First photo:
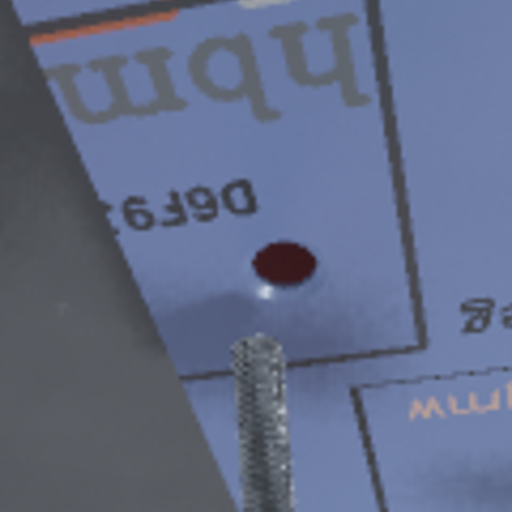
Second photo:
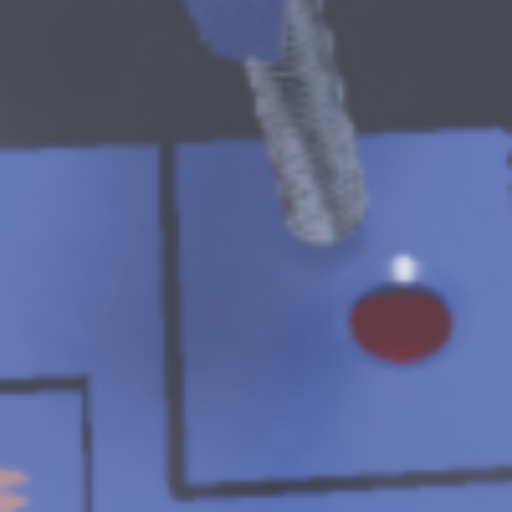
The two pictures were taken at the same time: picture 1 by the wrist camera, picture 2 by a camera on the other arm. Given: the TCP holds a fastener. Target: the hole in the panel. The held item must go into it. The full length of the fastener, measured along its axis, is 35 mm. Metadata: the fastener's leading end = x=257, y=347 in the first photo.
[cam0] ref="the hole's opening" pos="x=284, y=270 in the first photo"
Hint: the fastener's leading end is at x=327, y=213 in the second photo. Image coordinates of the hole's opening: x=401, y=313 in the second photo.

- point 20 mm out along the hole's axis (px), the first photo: x=283, y=408
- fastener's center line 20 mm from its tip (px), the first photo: x=268, y=502
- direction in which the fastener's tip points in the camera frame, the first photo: [-0.08, -0.92, 0.38]
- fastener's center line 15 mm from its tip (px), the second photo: x=294, y=79
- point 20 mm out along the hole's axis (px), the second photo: x=409, y=124
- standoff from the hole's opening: 6 mm
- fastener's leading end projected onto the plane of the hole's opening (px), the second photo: x=326, y=270
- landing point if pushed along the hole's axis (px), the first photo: x=257, y=306
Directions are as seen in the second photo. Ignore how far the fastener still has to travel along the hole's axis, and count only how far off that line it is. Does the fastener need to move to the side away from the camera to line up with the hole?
No
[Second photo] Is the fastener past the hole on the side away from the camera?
Yes
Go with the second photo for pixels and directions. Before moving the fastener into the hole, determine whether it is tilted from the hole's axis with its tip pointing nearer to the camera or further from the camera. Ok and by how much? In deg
further, 3.5°
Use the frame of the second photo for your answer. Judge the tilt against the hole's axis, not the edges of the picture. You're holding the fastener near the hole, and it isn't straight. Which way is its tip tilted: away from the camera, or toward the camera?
away
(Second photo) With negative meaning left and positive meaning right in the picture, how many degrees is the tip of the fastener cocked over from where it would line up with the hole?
9.0°
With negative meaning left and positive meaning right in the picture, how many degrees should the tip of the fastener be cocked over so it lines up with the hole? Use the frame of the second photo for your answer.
-9.0°
